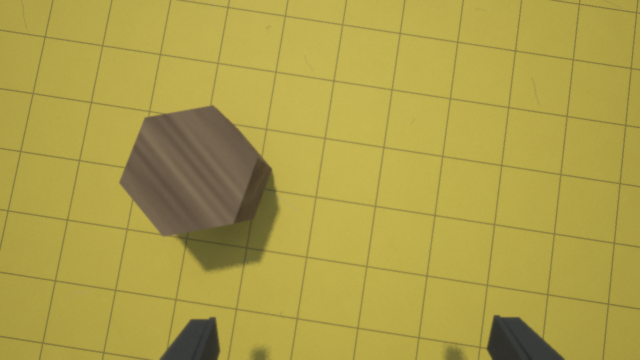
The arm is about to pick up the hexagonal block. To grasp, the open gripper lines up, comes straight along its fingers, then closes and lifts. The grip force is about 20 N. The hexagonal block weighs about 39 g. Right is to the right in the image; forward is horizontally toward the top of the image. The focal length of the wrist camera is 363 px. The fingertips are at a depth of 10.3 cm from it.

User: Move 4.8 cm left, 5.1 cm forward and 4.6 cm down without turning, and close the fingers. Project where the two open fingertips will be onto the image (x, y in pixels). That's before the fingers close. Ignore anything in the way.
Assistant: (135, 169) and (319, 168)

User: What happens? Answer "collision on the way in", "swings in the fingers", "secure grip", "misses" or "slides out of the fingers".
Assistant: secure grip

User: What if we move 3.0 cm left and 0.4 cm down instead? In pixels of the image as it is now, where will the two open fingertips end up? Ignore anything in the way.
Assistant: (118, 329) and (380, 327)

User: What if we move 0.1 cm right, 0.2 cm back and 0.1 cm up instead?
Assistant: (219, 341) and (493, 339)
